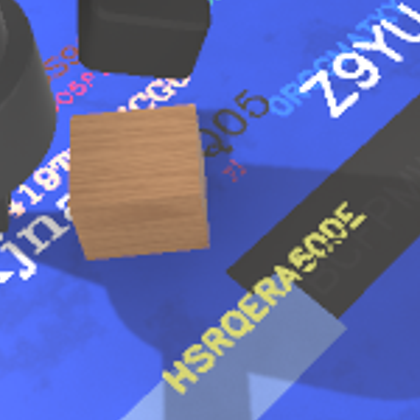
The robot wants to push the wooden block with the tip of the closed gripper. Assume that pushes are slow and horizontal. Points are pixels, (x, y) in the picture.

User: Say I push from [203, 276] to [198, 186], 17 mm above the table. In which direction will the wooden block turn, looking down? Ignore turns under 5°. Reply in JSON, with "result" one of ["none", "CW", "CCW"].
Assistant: {"result": "CCW"}
